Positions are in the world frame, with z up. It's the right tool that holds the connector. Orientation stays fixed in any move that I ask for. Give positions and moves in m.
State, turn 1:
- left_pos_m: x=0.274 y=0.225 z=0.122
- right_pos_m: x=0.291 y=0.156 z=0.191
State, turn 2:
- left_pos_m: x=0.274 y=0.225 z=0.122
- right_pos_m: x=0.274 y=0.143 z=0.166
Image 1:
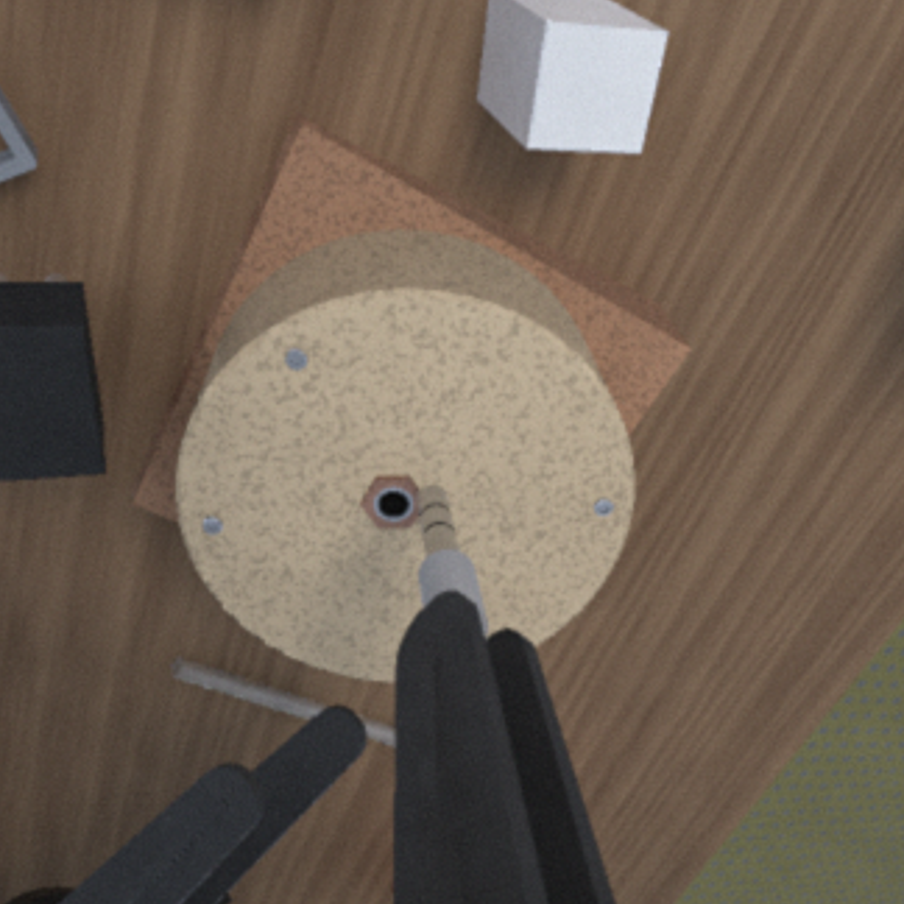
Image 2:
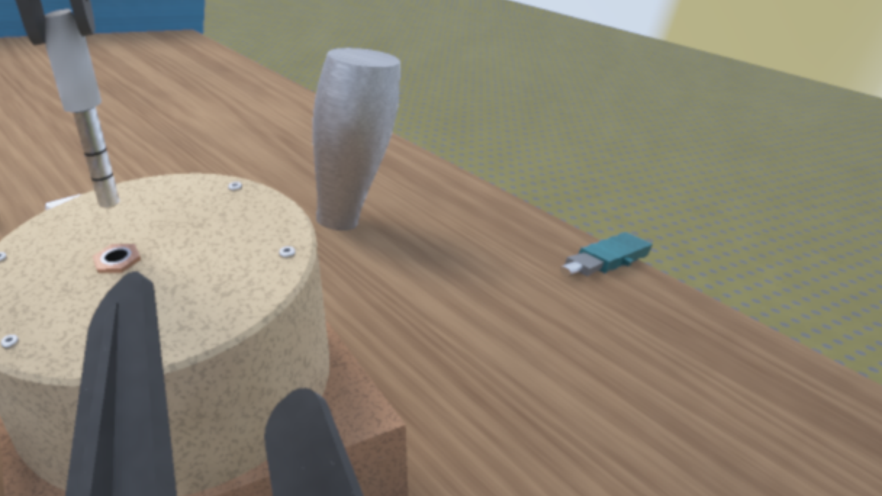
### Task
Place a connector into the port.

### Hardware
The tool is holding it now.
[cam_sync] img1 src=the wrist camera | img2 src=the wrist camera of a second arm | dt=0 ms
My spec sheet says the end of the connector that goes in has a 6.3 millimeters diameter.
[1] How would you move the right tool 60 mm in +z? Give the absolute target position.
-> x=0.274 y=0.143 z=0.226
